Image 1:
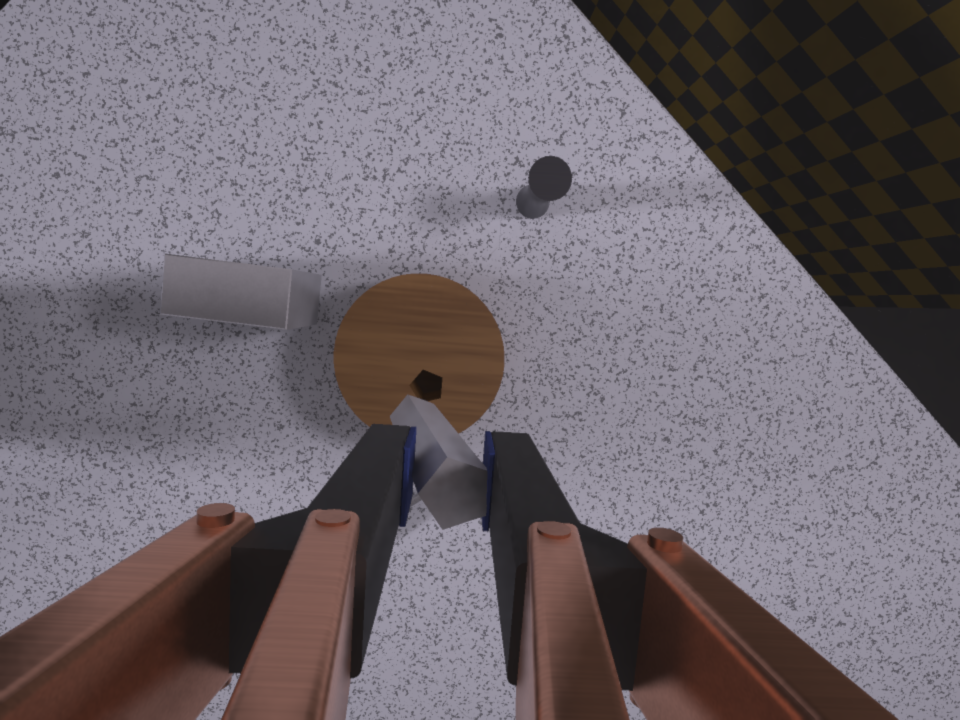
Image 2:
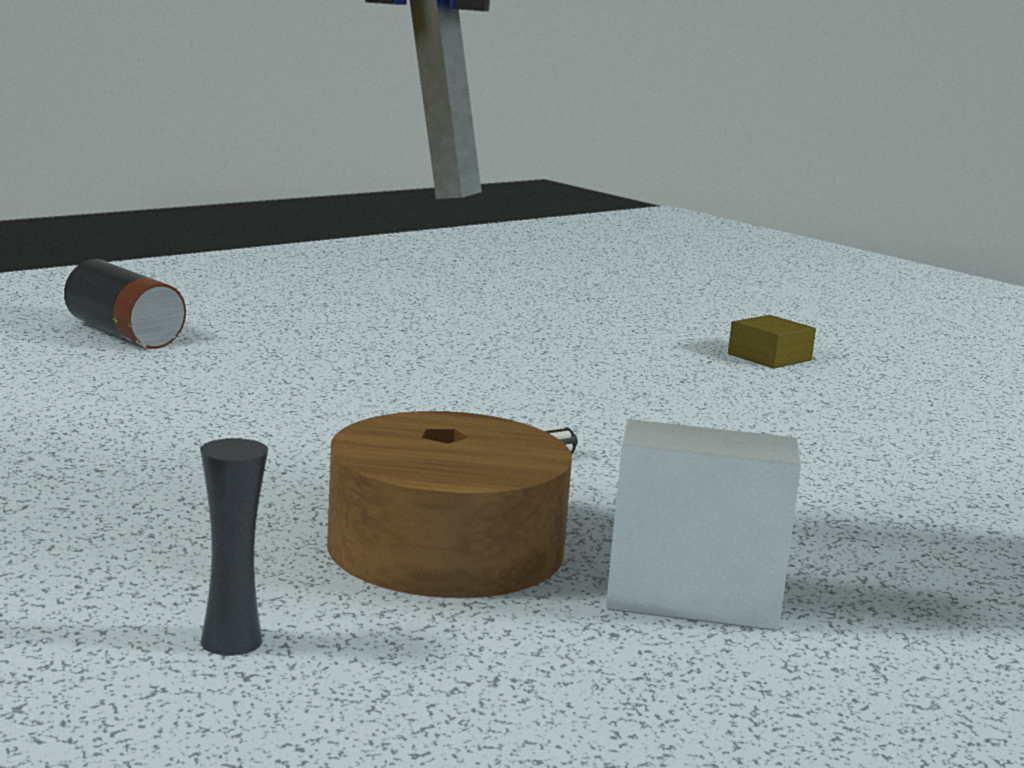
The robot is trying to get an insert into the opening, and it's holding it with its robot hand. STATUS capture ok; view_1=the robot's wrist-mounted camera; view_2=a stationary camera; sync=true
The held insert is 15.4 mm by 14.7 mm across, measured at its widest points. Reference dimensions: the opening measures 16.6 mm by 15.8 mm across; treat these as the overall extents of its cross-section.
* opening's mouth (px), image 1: (427, 386)
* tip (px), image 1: (413, 417)
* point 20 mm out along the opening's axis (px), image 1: (424, 393)
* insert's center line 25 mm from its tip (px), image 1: (423, 433)
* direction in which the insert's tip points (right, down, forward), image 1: [-0.22, -0.10, 0.97]
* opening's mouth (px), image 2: (443, 435)
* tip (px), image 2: (457, 194)
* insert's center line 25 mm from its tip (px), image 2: (447, 118)
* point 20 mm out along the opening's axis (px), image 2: (447, 380)
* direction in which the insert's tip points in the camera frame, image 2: [0.12, 0.95, 0.28]
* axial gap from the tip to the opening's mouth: 85.3 mm
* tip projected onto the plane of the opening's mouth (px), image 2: (443, 437)
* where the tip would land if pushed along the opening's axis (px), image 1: (427, 381)

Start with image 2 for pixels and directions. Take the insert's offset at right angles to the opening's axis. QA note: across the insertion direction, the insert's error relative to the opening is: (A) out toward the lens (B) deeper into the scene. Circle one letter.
A

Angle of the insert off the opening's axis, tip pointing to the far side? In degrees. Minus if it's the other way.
-0.6

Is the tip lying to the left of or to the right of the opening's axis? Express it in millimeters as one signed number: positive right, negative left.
-0.2

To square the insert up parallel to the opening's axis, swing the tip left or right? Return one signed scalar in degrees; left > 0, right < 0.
10.7

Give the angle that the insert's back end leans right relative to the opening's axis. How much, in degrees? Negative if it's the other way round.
-10.7
